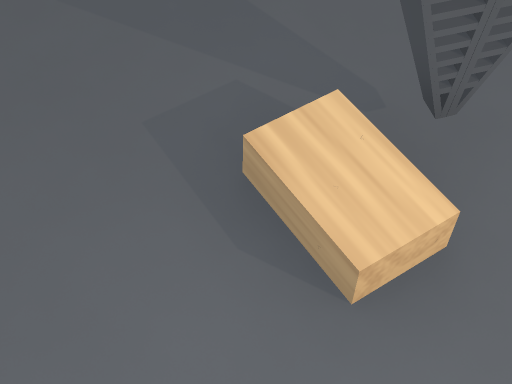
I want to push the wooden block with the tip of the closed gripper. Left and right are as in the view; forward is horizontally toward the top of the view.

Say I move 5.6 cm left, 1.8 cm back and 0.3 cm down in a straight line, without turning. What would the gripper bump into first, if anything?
The wooden block
